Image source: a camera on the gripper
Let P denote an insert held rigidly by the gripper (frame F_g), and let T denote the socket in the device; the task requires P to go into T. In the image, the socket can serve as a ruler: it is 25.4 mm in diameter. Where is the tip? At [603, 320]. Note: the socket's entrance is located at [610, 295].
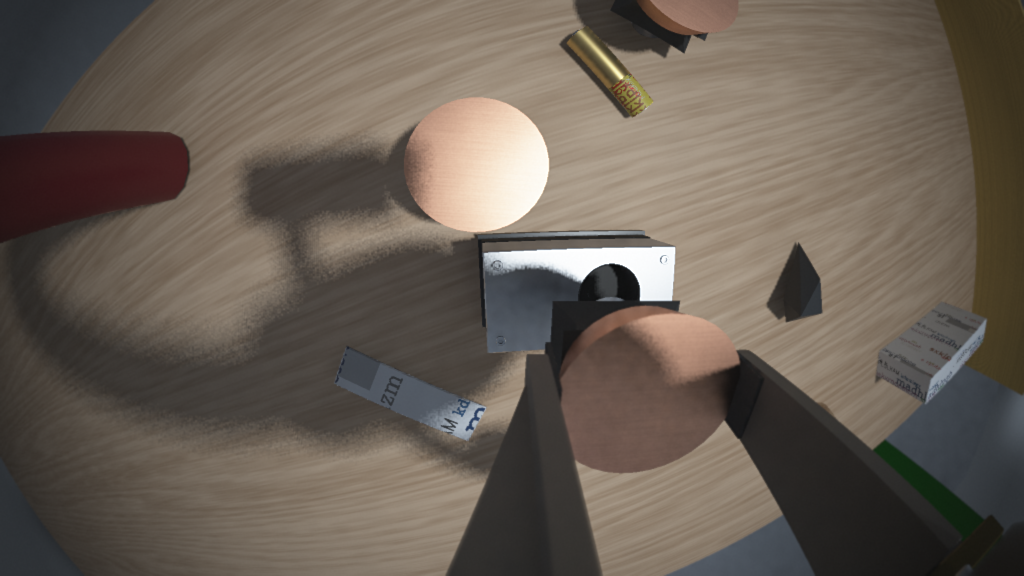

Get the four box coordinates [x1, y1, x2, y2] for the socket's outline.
[580, 265, 638, 325]
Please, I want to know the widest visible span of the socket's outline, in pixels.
62
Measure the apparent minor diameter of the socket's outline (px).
56
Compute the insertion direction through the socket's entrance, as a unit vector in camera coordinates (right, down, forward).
[-0.06, -0.25, 0.97]
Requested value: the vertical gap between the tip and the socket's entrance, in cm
1.75
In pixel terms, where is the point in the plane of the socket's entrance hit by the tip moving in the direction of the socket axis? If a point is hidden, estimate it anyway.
[590, 307]
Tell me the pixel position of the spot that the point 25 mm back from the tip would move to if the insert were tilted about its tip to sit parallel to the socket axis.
[626, 346]
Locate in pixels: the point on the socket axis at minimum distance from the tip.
[624, 308]
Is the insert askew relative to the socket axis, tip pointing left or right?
Right
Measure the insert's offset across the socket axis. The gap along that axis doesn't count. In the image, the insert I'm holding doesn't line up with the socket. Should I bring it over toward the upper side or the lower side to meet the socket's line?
upper
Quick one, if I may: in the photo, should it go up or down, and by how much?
Up, 4.5 mm
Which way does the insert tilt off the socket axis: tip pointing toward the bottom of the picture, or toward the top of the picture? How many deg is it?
5 deg up
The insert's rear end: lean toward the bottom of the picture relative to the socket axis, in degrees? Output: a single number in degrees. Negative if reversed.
5
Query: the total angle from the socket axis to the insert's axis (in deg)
6
